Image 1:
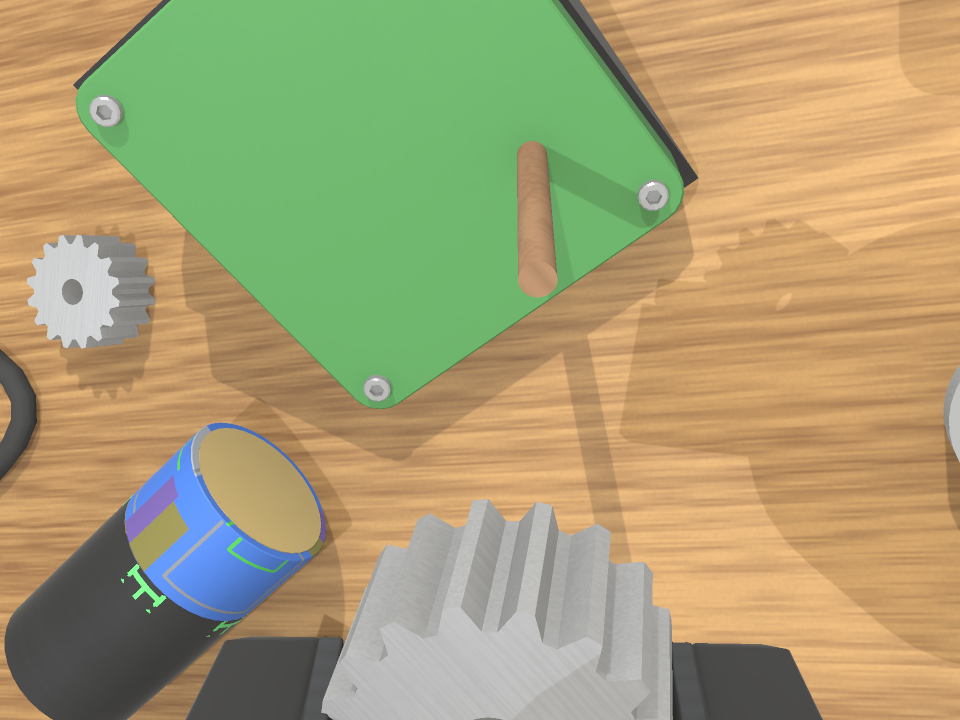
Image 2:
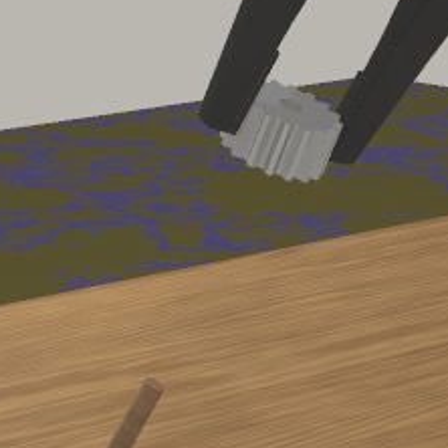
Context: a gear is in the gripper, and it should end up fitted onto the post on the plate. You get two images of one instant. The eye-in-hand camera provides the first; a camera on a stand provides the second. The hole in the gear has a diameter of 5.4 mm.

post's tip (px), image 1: x=537, y=279
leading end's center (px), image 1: x=515, y=627
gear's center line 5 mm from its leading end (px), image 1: x=506, y=673
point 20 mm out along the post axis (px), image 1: x=541, y=357
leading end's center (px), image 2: x=271, y=154
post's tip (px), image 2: x=154, y=384
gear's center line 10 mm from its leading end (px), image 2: x=287, y=113
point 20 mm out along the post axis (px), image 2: x=194, y=313
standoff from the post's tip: 62 mm
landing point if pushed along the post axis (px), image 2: x=144, y=382
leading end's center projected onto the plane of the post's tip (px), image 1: x=514, y=280

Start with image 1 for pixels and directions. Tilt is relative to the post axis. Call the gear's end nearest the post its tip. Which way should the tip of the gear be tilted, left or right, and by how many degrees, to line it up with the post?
Left, 7 degrees

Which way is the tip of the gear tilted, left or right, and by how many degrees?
Right, 7 degrees

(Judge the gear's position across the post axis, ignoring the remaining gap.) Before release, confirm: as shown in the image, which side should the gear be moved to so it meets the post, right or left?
Right

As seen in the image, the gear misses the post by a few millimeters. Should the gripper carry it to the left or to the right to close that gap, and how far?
To the right, 3 mm

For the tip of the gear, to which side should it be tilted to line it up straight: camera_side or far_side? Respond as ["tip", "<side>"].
["tip", "camera_side"]

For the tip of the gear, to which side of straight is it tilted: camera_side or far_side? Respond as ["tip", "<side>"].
["tip", "far_side"]

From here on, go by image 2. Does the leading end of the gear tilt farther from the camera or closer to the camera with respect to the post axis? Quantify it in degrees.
farther, 3 degrees
